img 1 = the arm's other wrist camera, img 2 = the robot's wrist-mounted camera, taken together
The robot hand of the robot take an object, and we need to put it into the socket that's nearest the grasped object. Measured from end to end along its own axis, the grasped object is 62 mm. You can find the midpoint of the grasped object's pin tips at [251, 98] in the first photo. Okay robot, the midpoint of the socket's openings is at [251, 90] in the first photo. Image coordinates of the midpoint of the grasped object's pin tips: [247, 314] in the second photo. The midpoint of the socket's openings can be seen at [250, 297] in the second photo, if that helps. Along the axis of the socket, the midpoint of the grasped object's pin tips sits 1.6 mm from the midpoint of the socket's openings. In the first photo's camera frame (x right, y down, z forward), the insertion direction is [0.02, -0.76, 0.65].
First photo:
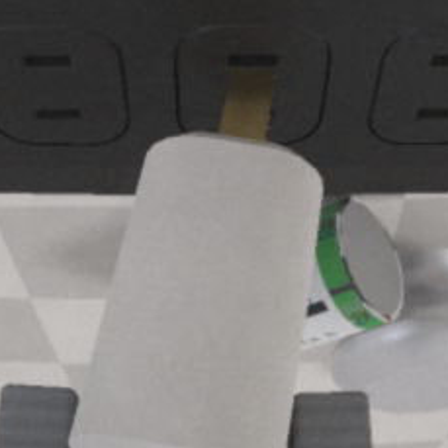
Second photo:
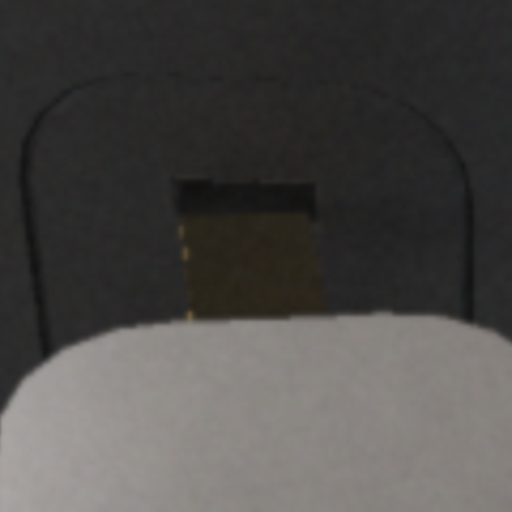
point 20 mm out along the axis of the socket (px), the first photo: [255, 201]
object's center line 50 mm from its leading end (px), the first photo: [188, 413]
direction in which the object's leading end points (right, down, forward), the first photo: [0.20, -0.75, 0.63]
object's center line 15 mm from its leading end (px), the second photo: [276, 502]
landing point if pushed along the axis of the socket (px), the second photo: [250, 297]
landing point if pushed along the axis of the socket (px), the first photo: [251, 90]
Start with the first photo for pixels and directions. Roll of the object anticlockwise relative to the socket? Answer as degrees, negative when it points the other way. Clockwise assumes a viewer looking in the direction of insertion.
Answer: -2
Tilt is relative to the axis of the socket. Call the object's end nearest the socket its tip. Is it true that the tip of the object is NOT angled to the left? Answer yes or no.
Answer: yes
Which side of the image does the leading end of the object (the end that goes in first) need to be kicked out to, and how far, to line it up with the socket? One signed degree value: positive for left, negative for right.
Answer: 10°
